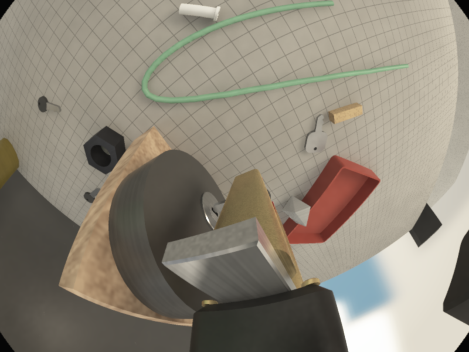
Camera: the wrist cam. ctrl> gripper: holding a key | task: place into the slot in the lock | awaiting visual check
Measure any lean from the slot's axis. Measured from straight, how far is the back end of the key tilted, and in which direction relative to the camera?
20.6°, toward the camera
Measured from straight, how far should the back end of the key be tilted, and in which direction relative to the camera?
20.6°, away from the camera
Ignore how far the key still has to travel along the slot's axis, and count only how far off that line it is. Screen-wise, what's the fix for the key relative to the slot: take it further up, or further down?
Take it further down on the screen.
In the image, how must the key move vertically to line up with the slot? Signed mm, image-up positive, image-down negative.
-1.5 mm
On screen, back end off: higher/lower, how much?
Lower, 3.5°
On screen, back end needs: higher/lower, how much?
Higher, 3.5°
